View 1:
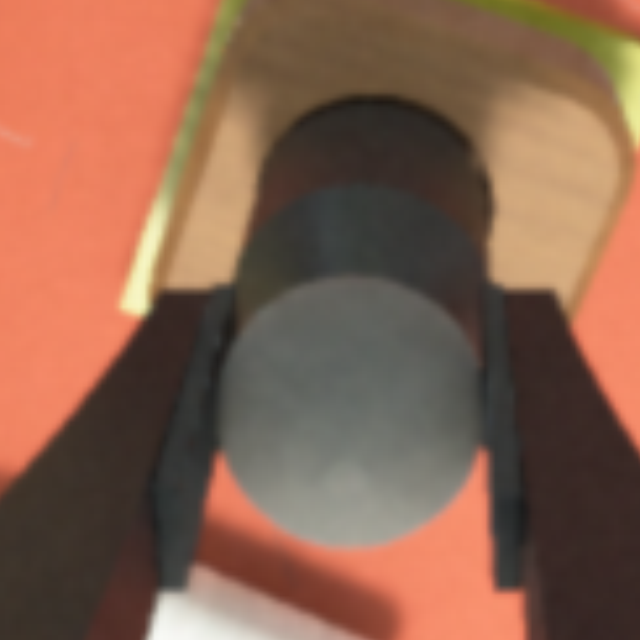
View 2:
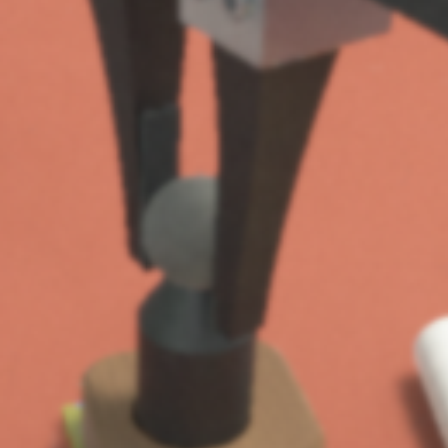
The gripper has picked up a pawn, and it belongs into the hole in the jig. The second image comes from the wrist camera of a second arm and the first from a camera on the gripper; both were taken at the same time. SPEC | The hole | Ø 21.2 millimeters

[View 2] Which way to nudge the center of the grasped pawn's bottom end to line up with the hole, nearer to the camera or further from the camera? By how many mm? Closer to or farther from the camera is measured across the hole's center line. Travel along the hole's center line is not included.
0.2 mm further

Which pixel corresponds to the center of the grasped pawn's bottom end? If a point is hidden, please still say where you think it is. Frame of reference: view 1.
(370, 212)

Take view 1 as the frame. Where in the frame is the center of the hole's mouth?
(374, 209)

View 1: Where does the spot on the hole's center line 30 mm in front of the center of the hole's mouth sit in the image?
(363, 360)

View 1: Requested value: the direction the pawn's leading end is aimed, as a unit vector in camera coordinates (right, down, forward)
[0.00, -0.36, 0.93]

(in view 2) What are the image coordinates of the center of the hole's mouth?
(191, 411)

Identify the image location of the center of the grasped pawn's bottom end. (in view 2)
(193, 411)

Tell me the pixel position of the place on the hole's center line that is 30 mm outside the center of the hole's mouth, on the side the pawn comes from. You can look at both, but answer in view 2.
(196, 268)

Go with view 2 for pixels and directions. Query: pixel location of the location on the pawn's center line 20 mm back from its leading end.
(197, 318)

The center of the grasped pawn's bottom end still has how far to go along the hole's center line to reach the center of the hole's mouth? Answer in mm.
0.2 mm

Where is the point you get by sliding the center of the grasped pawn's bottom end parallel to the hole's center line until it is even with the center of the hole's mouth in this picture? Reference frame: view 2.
(193, 412)

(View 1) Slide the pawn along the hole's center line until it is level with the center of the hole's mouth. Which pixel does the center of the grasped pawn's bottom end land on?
(370, 211)

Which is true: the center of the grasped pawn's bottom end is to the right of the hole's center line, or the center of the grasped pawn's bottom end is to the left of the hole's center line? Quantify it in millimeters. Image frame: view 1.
0.3 mm left
